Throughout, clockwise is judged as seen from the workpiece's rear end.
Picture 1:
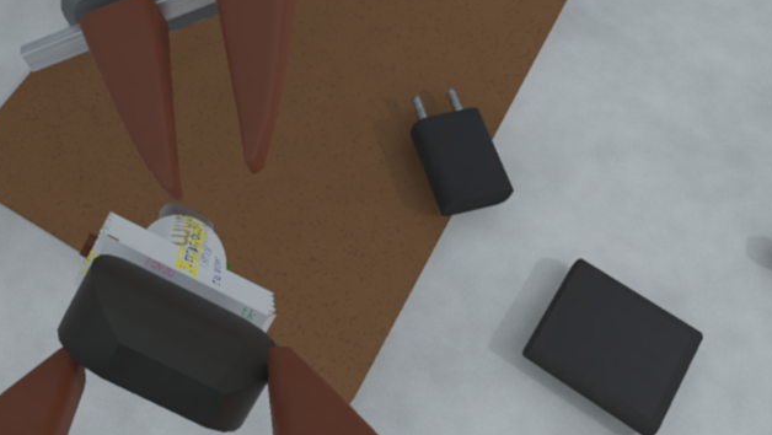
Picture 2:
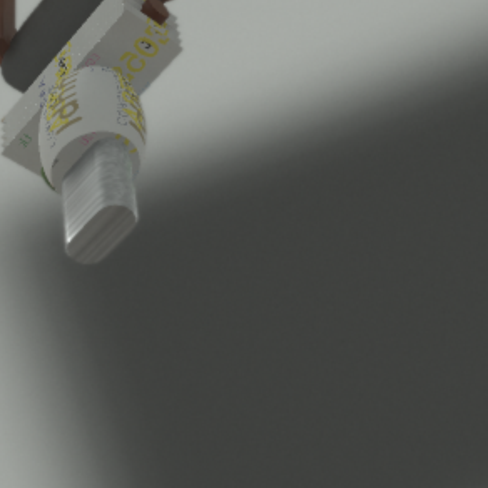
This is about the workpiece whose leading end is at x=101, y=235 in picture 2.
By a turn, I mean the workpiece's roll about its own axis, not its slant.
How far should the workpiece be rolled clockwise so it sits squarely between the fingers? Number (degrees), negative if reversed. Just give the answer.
-28
